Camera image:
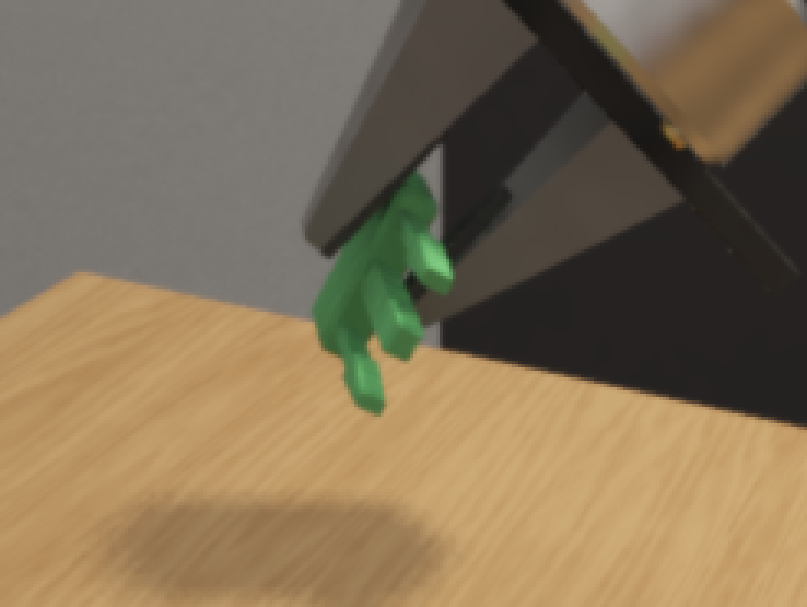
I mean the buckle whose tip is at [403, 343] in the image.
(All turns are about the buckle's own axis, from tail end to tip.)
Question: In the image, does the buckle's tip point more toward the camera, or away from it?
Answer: toward
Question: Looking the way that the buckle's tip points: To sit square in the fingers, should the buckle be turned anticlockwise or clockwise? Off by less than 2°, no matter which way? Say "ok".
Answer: anticlockwise
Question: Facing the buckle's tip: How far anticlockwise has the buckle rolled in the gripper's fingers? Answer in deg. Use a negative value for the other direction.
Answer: +16
